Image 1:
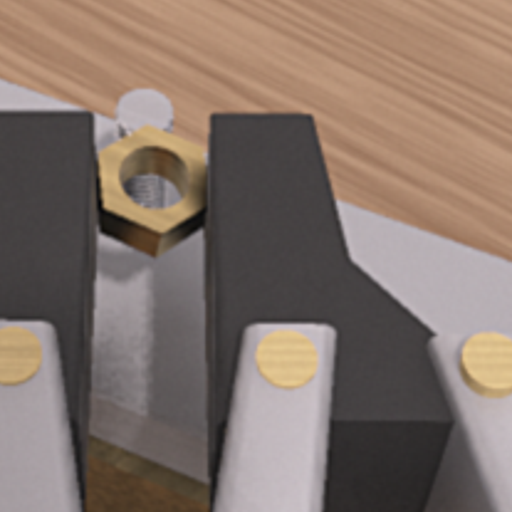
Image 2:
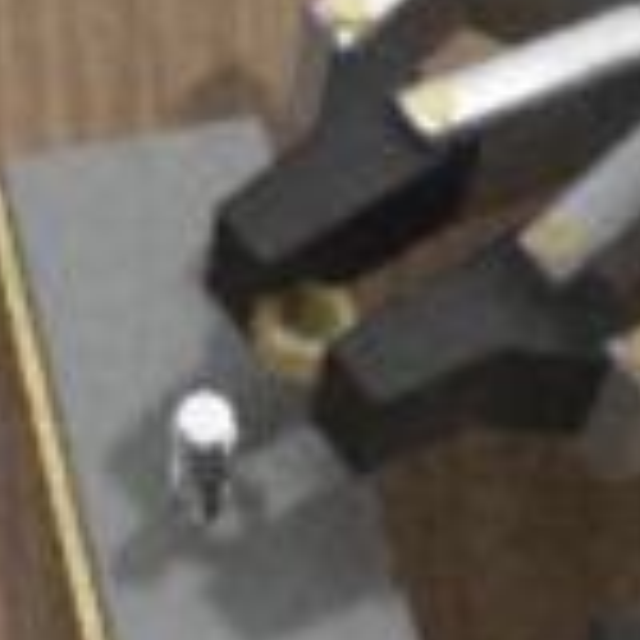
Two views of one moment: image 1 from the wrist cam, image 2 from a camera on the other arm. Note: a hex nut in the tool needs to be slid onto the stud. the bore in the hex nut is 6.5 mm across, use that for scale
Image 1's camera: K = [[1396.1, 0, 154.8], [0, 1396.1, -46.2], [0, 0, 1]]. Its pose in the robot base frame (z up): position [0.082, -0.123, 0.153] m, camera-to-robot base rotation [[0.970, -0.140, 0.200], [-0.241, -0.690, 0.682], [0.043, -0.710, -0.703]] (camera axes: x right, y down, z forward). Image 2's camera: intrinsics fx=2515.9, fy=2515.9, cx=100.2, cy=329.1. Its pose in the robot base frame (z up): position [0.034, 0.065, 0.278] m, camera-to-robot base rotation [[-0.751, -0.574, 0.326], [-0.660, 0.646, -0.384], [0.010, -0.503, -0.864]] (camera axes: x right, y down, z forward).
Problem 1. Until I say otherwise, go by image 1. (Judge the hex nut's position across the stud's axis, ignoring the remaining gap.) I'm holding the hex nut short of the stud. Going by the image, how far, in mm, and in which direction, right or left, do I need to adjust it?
1 mm, left
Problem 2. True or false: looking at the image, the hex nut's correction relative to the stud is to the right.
False
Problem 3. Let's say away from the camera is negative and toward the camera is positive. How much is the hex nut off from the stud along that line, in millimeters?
+13 mm
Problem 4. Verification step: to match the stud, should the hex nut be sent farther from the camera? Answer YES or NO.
YES
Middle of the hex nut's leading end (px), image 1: (148, 205)
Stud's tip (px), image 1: (144, 109)
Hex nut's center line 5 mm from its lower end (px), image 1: (154, 177)
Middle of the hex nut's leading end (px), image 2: (302, 346)
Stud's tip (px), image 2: (205, 417)
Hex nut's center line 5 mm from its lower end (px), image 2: (308, 317)
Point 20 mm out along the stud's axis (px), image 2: (215, 321)
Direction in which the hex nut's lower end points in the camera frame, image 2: [-0.05, 0.60, 0.79]
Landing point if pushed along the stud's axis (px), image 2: (300, 355)
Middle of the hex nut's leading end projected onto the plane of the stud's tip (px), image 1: (147, 217)
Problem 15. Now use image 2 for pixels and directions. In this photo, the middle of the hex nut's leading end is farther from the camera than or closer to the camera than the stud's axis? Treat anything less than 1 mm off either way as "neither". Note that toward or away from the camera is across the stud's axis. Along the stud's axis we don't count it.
Farther
